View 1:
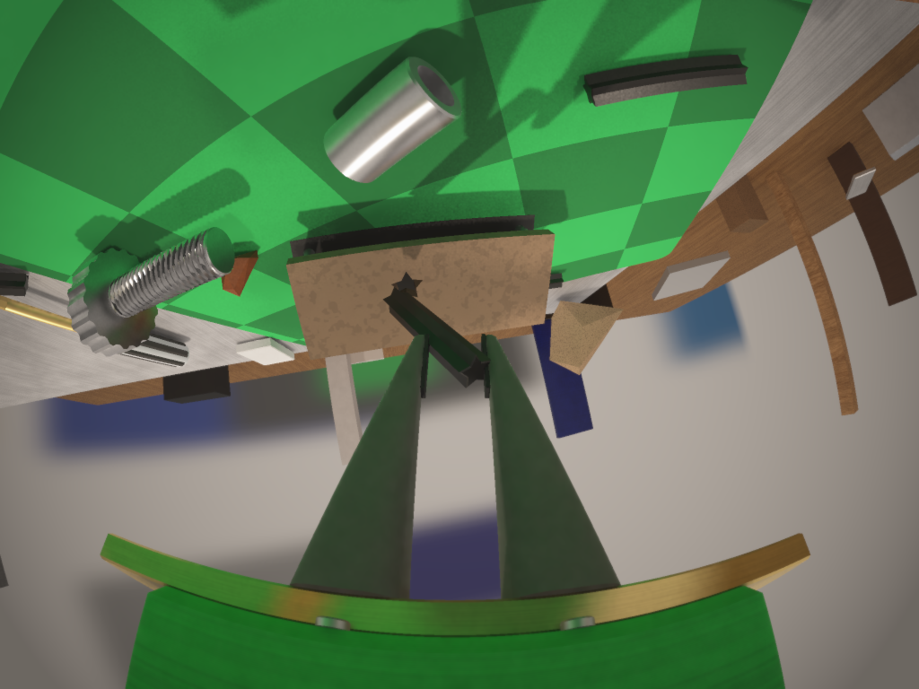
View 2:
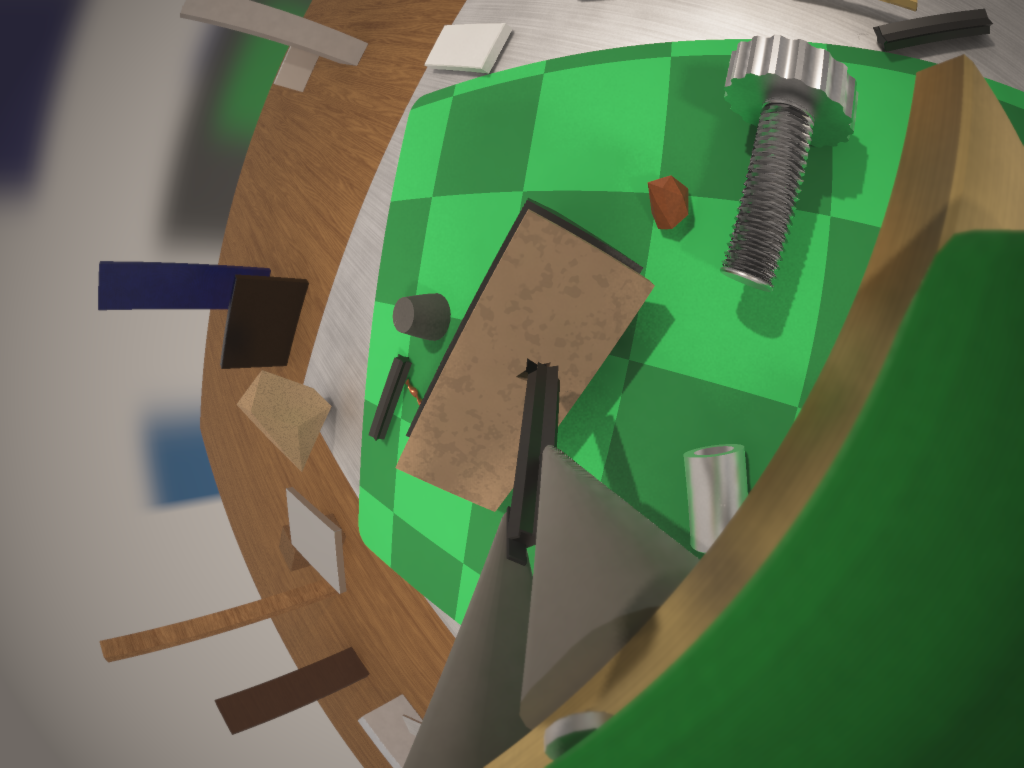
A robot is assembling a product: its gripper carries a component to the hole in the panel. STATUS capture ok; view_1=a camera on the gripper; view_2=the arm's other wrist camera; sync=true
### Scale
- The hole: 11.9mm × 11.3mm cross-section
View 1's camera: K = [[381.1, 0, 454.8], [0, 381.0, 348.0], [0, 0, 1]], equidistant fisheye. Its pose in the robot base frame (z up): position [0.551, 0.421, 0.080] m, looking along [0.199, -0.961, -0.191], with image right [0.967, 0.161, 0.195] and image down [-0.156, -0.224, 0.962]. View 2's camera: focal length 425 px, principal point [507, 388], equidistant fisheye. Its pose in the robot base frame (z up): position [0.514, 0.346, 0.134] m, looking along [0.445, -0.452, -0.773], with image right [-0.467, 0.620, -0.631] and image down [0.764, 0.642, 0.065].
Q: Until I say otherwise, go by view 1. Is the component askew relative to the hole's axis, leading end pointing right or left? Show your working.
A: Leading end at [395, 299]
50 mm back along its center line: [473, 369]
If it were straight, that would be at [421, 395]
The difference has a component of 57.7 px right
At about 4.09 px/mm, that's 57.7 / 4.09 = 14.1 mm
Its tail end leans asin(14.1 / 50) = 16° that way, so its leading end points left
Answer: Left
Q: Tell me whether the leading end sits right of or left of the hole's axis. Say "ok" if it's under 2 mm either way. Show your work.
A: Leading end at [395, 299], hole at [407, 286]
Gap along the axis ≈ 8.4 mm
Pushed straight in, it lands at [392, 288]
Its miss has a component of 14.7 px left
Scale that way ≈ 2.72 px/mm
Offset = 14.7 / 2.72 = 5.4 mm
Answer: Left
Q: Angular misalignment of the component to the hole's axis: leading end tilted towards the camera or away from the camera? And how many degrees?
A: 2° away
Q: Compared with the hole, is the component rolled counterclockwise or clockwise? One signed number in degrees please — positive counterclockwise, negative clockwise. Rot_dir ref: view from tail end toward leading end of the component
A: 0
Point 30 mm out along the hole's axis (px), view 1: [421, 329]
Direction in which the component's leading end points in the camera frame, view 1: [-0.51, -0.44, 0.74]
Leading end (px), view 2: [545, 373]
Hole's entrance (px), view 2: [535, 374]
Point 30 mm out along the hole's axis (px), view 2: [535, 429]
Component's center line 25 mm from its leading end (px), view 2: [539, 442]
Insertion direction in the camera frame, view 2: [0.06, -0.48, 0.88]
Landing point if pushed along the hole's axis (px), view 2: [544, 360]
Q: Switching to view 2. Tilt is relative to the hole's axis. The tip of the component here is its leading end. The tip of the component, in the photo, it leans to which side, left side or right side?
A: right
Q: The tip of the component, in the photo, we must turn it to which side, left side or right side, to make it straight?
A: left
